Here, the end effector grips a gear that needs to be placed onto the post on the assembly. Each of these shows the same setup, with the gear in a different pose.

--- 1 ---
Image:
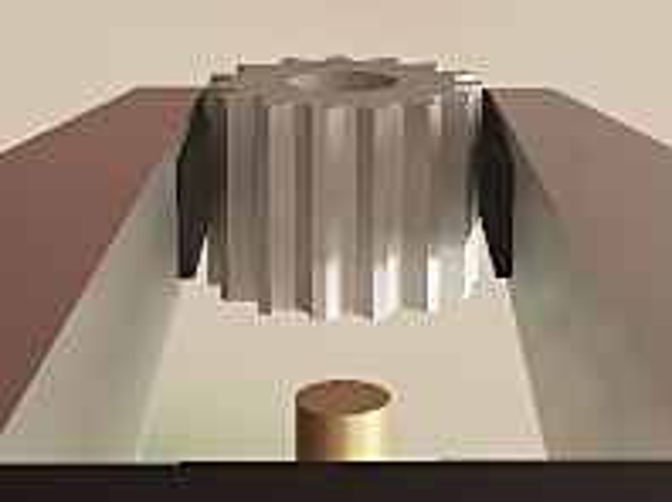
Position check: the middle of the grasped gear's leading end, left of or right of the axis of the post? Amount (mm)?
0.0 mm

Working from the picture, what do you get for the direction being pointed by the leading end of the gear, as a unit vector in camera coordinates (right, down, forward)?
[-0.01, 0.98, 0.21]

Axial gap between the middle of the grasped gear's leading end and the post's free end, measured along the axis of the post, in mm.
13.4 mm

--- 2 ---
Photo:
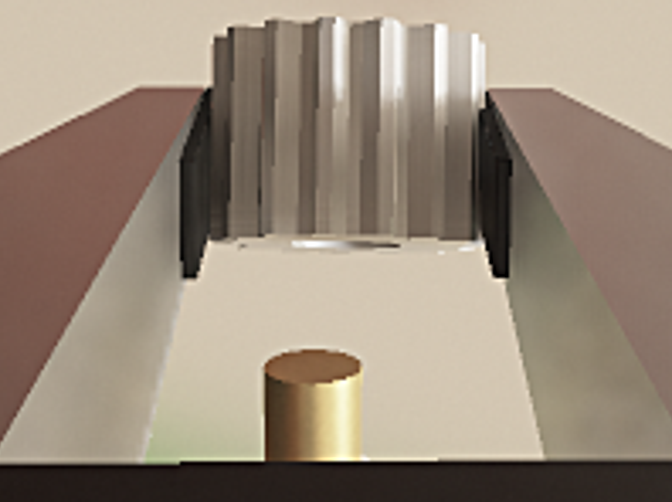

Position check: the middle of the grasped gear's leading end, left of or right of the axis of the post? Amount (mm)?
Right, 3.4 mm

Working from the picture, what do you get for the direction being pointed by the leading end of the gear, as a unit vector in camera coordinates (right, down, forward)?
[-0.01, 0.99, -0.15]

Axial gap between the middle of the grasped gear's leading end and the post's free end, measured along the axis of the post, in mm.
13.1 mm
